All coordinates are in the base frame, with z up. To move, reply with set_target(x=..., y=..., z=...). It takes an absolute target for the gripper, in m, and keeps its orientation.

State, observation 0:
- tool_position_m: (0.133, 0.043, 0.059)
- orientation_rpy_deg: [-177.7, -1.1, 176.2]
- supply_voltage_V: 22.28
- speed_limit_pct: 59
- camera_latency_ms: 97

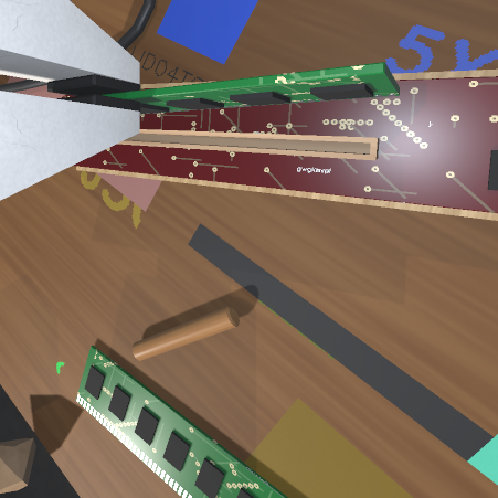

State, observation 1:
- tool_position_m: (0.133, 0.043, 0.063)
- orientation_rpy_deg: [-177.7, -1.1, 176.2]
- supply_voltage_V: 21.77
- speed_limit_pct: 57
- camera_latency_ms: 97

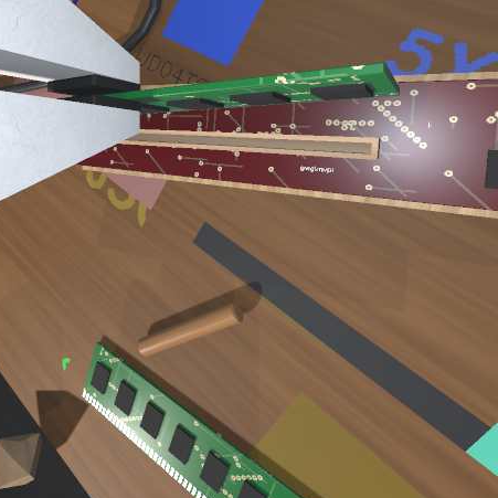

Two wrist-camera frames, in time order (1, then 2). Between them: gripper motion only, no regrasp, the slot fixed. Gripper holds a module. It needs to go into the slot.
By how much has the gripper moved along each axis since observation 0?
(0.000, 0.000, 0.004)

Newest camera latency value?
97 ms
